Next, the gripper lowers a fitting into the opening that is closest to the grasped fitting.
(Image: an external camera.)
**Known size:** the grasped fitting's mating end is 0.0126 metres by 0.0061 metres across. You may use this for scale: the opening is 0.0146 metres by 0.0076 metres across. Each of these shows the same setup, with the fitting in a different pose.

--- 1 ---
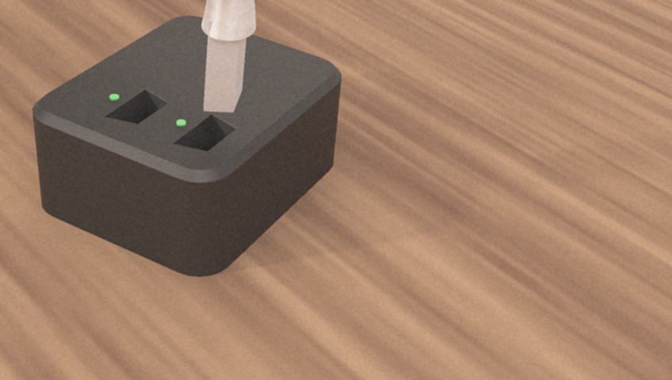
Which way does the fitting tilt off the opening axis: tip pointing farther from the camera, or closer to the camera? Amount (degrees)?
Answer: 4 deg closer
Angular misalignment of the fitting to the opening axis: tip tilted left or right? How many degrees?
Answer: 3 deg left
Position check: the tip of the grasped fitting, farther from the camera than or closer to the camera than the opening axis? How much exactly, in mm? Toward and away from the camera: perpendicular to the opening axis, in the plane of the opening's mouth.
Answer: 0.4 mm closer
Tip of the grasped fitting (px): (223, 100)
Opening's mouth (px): (207, 133)
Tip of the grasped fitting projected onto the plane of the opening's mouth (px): (222, 134)

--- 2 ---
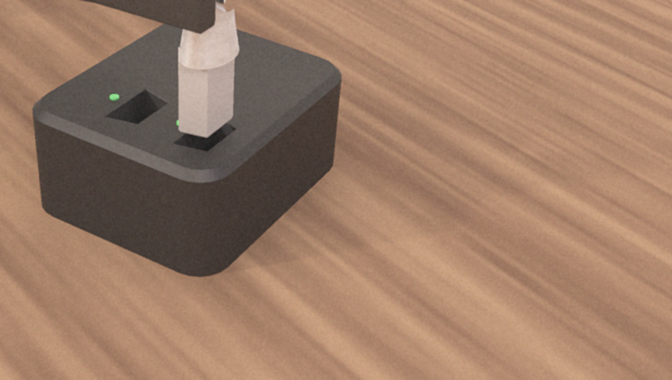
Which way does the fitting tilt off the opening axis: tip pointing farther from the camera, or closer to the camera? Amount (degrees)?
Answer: 0 deg
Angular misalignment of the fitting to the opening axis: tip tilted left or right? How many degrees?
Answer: 0 deg
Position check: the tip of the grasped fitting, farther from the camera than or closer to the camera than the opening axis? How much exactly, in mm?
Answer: 0.4 mm closer
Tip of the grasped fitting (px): (208, 123)
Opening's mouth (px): (207, 133)
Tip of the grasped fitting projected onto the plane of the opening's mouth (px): (207, 134)

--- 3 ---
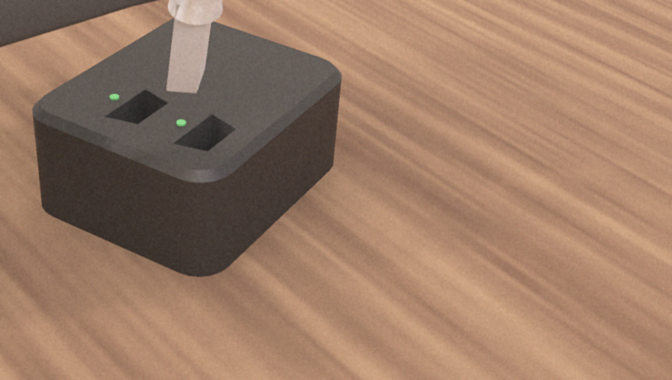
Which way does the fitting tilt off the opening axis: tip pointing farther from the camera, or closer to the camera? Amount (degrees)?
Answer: 1 deg farther
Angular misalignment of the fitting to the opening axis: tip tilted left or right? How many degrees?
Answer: 6 deg left
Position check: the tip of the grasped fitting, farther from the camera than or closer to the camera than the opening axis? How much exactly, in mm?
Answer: 3.4 mm farther
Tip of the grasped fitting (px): (186, 79)
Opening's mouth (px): (207, 133)
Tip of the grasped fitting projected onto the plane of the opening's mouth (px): (186, 124)
